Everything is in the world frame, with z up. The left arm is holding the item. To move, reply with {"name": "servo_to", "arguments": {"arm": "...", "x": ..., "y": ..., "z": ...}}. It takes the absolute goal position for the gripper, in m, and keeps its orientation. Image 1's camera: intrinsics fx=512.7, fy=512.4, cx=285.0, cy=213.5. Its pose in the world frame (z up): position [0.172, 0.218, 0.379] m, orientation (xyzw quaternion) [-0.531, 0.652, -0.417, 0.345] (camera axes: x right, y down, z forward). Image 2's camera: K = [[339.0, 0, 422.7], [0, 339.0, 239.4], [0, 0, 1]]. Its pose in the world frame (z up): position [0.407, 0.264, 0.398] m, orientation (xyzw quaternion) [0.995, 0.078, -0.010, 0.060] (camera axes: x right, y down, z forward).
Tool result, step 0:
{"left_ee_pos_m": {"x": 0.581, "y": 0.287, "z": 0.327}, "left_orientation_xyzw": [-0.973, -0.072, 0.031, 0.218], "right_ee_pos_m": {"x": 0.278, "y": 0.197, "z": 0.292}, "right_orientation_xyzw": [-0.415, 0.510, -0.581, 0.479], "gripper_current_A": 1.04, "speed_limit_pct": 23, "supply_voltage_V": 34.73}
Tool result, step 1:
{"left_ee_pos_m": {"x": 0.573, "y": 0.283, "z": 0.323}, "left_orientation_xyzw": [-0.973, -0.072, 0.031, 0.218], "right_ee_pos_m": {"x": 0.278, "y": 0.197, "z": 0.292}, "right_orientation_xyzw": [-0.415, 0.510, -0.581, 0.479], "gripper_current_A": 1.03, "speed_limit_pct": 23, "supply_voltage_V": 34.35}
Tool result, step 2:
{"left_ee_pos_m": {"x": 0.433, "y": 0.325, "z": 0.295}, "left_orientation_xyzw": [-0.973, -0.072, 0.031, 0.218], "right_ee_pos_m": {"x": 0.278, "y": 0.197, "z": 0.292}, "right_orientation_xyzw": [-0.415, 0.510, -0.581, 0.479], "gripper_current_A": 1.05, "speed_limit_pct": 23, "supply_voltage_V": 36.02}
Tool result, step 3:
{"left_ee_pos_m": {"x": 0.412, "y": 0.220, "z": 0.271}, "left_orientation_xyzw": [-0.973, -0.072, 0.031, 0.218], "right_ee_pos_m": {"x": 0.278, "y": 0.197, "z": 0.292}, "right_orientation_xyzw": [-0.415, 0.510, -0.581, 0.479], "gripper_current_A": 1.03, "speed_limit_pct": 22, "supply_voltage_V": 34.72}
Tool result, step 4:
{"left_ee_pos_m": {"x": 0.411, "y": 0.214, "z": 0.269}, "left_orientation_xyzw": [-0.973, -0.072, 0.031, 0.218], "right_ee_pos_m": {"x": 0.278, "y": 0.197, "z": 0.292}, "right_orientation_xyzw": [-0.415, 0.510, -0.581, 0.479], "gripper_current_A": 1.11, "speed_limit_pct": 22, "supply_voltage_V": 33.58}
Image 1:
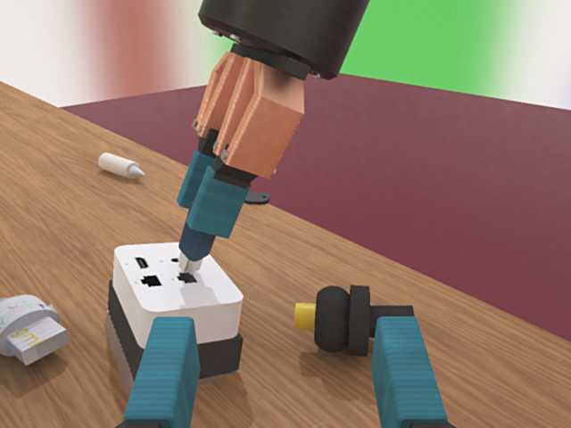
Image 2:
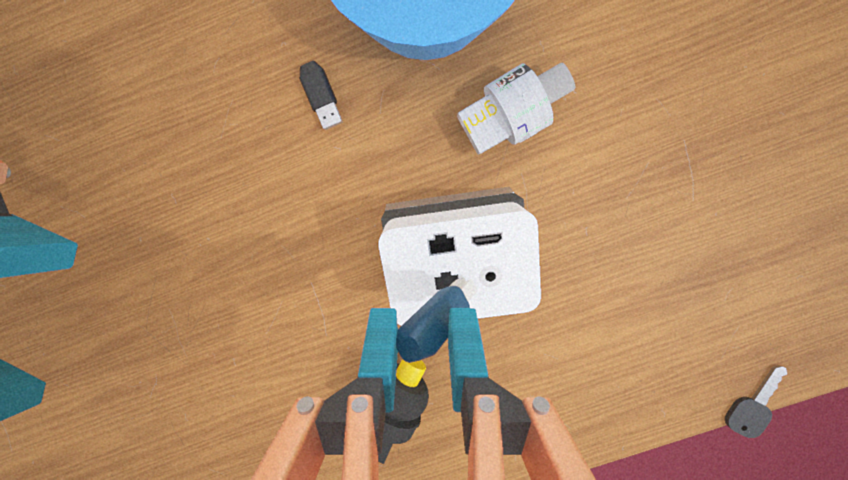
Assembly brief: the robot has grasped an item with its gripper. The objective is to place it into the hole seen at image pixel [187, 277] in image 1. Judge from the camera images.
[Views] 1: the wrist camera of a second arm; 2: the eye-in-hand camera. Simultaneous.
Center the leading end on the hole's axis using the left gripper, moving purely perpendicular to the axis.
{"name": "servo_to", "arguments": {"arm": "left", "x": 0.402, "y": 0.214, "z": 0.270}}

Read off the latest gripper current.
1.11 A

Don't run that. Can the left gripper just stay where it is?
{"name": "servo_to", "arguments": {"arm": "left", "x": 0.411, "y": 0.214, "z": 0.269}}

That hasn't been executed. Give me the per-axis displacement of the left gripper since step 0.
{"x": -0.170, "y": -0.073, "z": -0.058}

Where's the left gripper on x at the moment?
0.411
